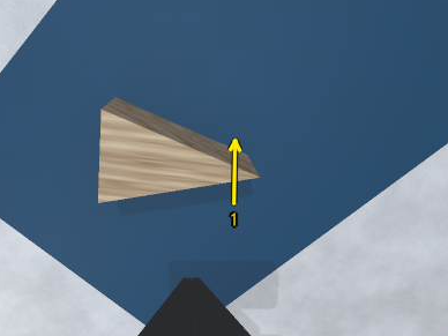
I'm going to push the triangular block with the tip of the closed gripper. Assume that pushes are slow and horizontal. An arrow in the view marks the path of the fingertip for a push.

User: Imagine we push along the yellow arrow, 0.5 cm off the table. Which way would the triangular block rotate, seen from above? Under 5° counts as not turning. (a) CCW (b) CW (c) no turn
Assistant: a
